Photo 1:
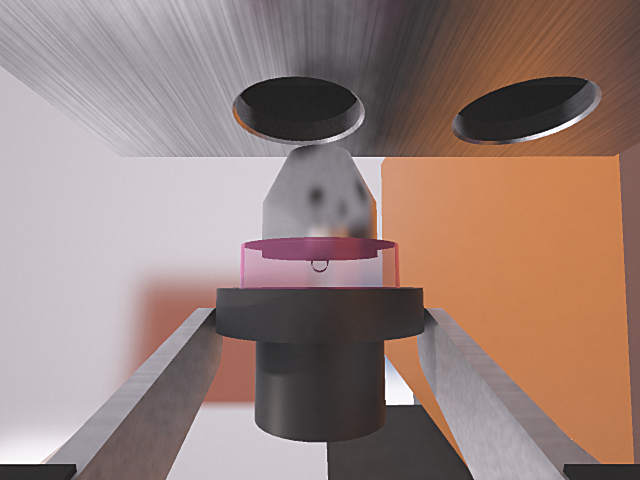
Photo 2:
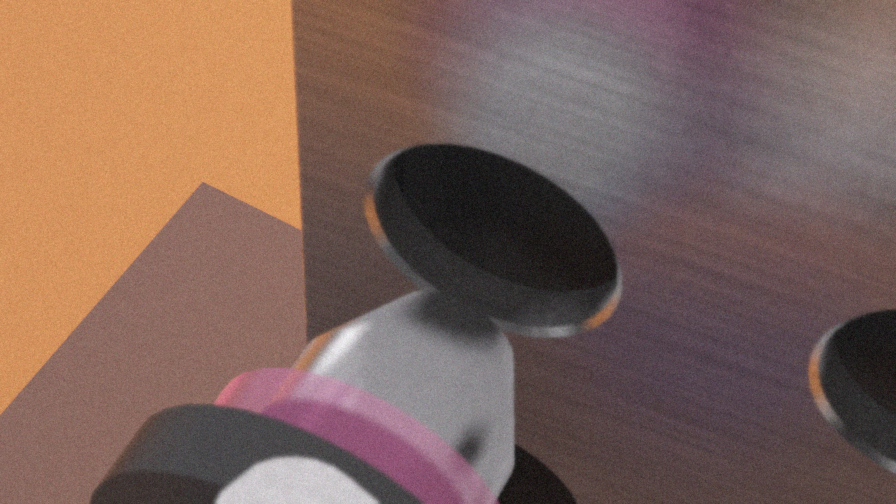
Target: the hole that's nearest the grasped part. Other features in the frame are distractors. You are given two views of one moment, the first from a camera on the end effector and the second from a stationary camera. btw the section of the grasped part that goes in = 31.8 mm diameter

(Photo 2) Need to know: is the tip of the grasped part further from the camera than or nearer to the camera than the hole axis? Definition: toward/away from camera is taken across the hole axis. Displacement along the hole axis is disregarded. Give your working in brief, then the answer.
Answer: Photo 2: leading end at (455, 335), hole at (490, 244)
Photo 1: leading end at (319, 155), hole at (299, 116)
Let g be the gap along the axis, d the offset away from photo 2's camera, and s the offset to the right in photo 2
s ≈ 1.6 mm
In photo 2 it looks 13.2 mm out along the axis: 0.82 g + 0.58 d = 13.2
In photo 1 it looks 5.9 mm across the axis (right is positive): 0.98 d + 0.19 s = 5.9
Solving: g = 12.1 mm, d = 5.7 mm
Answer: further

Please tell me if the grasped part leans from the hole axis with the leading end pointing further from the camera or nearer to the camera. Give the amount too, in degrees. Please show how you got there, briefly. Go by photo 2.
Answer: If it were straight, the grasped part would be seen about 57° from end-on
It's seen about 58° from end-on
Its tail end leans 58 - 57 = 1° further from the camera, so its leading end points nearer to the camera
Answer: 1 degree nearer

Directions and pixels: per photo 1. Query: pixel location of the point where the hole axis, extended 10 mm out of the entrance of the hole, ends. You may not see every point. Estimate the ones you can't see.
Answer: (298, 148)

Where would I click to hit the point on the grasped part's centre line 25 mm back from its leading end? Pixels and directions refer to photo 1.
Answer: (319, 242)

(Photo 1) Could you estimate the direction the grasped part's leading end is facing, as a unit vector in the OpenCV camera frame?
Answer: [0.00, -0.99, 0.12]

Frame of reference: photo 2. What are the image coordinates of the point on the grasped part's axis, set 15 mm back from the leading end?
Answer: (403, 417)

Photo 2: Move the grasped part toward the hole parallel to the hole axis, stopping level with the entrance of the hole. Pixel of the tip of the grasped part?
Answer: (490, 270)

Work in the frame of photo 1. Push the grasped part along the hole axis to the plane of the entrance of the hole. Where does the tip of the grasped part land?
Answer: (319, 116)

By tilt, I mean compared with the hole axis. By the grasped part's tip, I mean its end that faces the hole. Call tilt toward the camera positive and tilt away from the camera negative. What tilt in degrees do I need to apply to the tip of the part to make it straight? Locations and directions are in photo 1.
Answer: -4°

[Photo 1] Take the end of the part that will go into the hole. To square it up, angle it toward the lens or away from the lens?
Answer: Away from the lens
